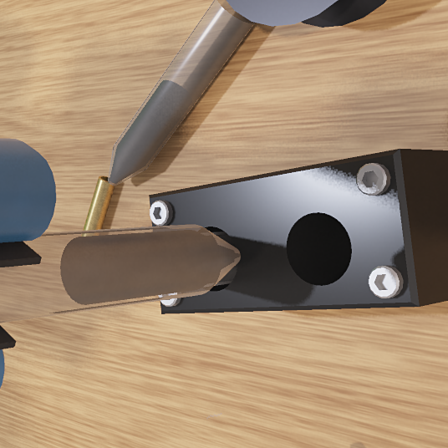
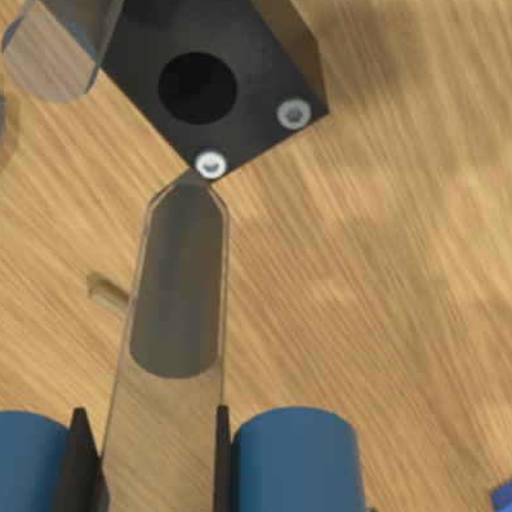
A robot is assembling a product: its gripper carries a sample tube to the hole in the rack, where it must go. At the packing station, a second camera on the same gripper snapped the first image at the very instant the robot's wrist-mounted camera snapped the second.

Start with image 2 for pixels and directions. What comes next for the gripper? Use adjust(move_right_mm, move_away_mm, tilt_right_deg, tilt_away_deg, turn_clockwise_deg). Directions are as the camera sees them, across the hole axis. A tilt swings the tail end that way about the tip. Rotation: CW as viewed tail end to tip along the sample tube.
adjust(-0.8, -0.3, 0, 0, 0)
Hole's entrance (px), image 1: (317, 249)
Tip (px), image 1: (233, 255)
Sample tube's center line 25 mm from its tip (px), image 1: (144, 264)
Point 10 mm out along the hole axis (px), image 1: (291, 251)
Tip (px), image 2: (192, 176)
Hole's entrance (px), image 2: (197, 89)
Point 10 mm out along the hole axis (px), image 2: (194, 114)
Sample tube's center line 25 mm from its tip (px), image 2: (181, 273)
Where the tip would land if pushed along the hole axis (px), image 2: (201, 91)
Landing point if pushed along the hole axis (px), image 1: (320, 246)
